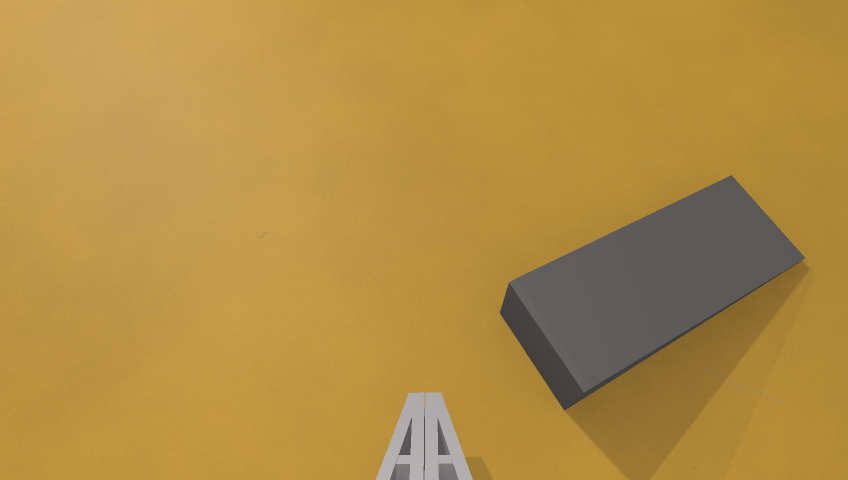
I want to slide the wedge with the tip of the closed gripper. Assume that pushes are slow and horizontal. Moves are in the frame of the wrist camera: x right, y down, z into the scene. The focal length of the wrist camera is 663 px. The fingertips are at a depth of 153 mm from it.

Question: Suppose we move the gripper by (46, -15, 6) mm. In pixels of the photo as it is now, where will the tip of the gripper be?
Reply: (619, 347)

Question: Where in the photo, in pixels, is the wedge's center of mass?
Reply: (629, 295)

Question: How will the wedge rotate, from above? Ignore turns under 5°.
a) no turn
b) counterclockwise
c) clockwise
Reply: b
